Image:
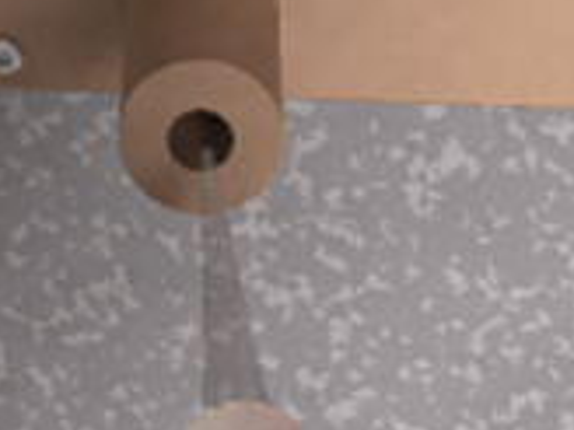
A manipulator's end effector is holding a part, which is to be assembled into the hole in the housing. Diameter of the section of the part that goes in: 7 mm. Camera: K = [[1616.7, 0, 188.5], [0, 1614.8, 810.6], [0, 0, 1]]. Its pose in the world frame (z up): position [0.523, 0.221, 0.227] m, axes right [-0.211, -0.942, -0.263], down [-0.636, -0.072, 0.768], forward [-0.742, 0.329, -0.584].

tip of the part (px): (206, 153)
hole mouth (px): (200, 140)
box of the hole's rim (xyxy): [167, 109, 234, 171]
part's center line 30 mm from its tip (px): (234, 386)
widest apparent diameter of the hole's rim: 67 px
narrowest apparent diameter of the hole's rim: 62 px
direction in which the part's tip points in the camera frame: [-0.09, -0.94, 0.33]
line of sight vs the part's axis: 49°
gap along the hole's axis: 3 mm
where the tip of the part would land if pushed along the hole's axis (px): (206, 137)
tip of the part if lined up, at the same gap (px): (200, 156)
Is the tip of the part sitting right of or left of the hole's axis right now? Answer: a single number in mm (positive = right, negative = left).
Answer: 1
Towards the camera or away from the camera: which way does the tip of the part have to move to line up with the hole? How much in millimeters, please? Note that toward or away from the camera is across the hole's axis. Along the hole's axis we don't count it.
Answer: 0 mm
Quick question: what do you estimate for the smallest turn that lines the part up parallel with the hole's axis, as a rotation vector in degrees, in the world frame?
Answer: [-2, 18, 4]
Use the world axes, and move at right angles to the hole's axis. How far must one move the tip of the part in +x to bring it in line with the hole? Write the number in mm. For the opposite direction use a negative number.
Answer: 0
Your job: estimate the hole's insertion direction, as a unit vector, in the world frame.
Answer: [0.06, 0.24, -0.97]
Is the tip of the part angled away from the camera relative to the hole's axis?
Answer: no
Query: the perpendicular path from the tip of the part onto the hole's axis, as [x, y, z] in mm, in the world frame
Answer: [-0.2, 0.7, 0.2]
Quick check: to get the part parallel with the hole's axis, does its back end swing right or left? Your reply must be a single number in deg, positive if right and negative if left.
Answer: -6
